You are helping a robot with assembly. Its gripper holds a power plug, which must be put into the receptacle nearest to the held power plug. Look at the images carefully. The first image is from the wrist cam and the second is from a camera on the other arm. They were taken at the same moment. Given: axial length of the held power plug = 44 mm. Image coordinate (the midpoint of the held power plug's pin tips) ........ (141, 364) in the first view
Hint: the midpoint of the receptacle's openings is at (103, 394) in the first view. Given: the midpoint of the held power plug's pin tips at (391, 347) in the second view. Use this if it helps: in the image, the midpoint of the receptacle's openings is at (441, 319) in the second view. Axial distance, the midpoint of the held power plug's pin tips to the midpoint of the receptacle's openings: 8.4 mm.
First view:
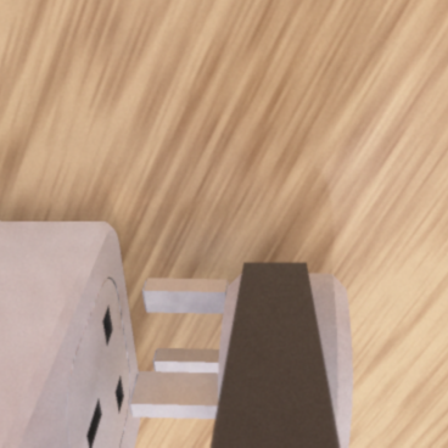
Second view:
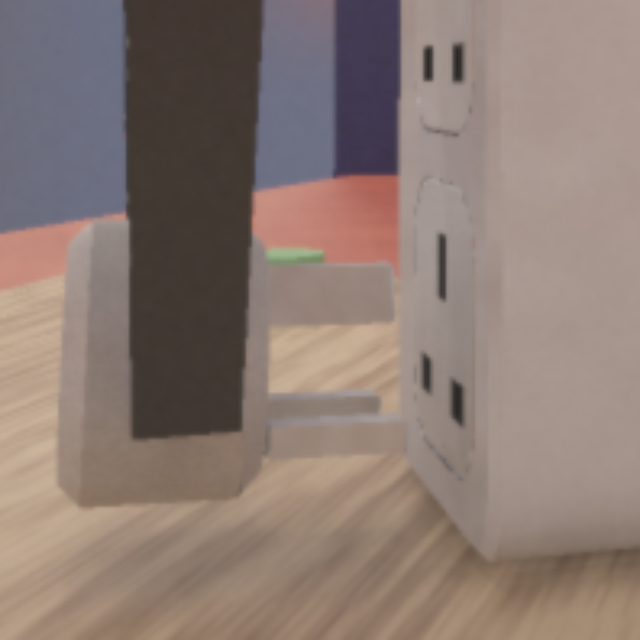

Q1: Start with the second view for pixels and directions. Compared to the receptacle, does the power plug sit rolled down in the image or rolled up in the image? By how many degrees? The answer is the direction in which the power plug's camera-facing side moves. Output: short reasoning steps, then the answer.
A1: Across its tip, its midline runs from (390, 434) to (393, 263)
Matched to the receptacle, that would run from (389, 433) to (393, 263)
So it's rolled about 2° up in the image
Final answer: 2° up
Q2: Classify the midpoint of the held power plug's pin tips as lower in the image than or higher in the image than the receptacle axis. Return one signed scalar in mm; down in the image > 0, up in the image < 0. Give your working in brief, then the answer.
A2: Tip at (391, 347), receptacle at (441, 319)
Gap along the axis ≈ 8.4 mm
Pushed straight in, it lands at (451, 344)
Its miss has a component of 25.4 px down in the image
Scale that way ≈ 7.27 px/mm
Offset = 25.4 / 7.27 = 3.5 mm
Final answer: +3.5
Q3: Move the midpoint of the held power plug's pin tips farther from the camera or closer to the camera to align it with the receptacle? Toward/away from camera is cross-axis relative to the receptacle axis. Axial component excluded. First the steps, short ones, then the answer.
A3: The second view: tip at (391, 347), receptacle at (441, 319)
The first view: tip at (141, 364), receptacle at (103, 394)
Let g be the gap along the axis, d the offset away from the second view's camera, and s the offset downward in the second view
s ≈ 3.5 mm
In the second view it looks 7.0 mm out along the axis: 0.98 g + 0.2 d = 7.0
In the first view it looks -6.2 mm across the axis (down is positive): 0.52 d - 0.86 s = -6.2
Solving: g = 8.4 mm, d = -6.1 mm
Final answer: Farther
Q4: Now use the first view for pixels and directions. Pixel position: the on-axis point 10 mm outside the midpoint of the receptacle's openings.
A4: (149, 395)
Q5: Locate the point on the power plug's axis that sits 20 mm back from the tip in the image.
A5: (234, 366)
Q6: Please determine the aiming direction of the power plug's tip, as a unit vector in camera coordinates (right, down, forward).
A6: [-1.00, -0.01, 0.03]
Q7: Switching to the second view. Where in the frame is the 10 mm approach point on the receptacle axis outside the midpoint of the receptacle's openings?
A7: (373, 323)
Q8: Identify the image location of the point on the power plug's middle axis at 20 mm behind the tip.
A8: (245, 353)
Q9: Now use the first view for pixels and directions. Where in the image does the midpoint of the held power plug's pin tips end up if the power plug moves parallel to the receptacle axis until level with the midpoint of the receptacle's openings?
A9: (102, 363)
